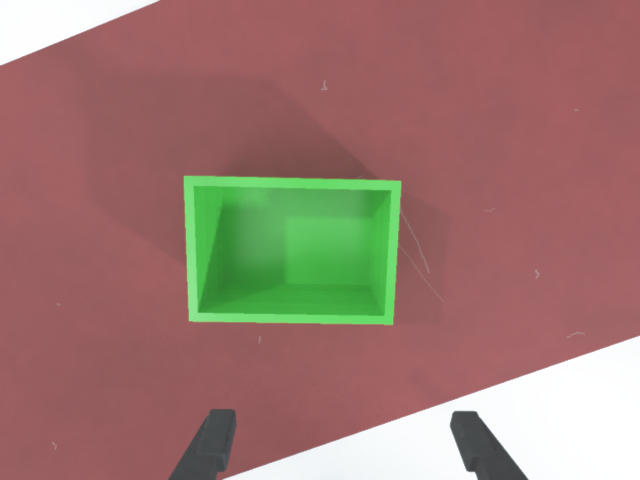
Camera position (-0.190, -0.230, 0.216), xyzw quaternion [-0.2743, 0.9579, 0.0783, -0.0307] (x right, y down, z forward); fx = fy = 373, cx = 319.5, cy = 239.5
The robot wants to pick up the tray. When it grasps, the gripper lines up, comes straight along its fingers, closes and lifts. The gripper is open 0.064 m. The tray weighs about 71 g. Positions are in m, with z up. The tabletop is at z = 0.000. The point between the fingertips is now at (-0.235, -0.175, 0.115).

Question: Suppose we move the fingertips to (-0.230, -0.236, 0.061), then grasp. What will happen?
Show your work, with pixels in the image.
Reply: Open fingertips: (324, 214) and (476, 217)
Their height above the table: 0.061 m
Way in: clear.
Between the pads: nothing. They close 0.008 m short of it.
Answer: The fingers miss it, and close on air.
